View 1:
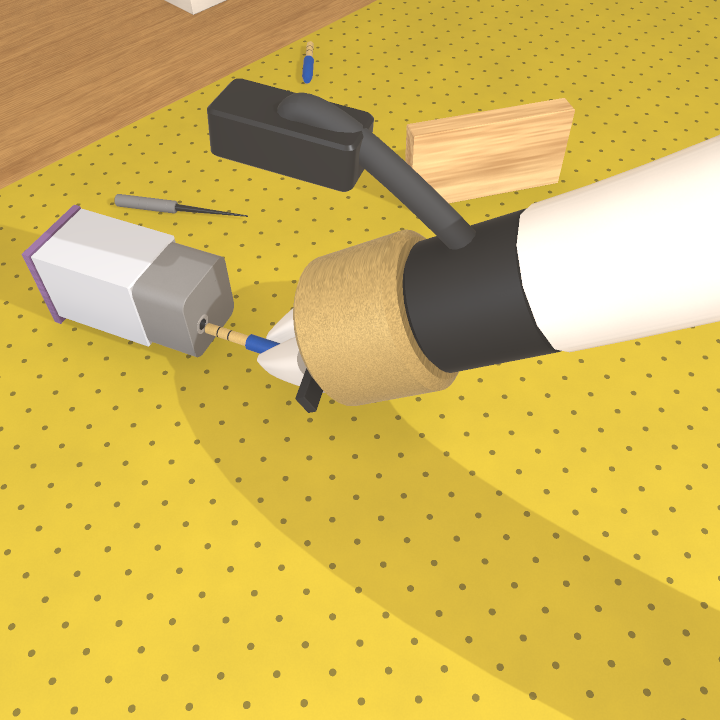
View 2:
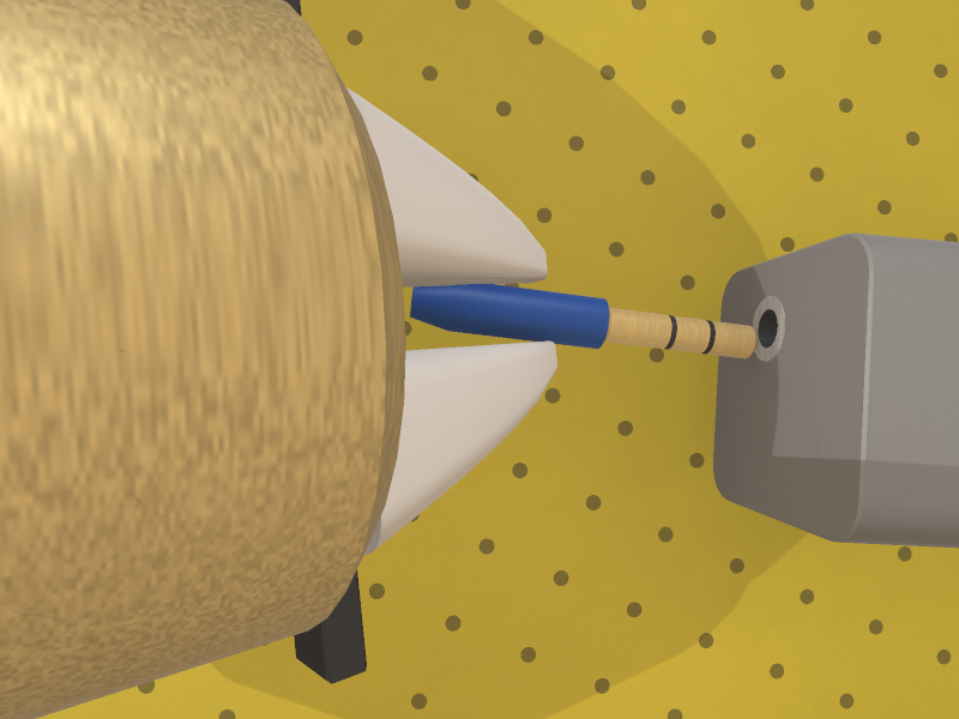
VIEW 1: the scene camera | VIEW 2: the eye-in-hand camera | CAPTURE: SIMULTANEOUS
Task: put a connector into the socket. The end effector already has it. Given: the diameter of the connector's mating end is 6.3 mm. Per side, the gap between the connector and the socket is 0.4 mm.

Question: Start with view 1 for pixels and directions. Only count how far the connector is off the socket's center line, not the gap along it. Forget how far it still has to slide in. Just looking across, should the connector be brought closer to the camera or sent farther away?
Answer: closer

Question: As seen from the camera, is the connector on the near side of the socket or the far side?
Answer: far

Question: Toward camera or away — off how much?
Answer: 5.8 mm away from the camera.

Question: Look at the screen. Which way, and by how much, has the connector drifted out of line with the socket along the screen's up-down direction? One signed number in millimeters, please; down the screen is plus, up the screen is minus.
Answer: +1.2 mm

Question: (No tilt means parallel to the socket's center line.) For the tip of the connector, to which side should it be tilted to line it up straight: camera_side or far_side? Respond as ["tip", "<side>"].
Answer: ["tip", "camera_side"]

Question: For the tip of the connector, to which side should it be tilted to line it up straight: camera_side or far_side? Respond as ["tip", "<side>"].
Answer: ["tip", "camera_side"]
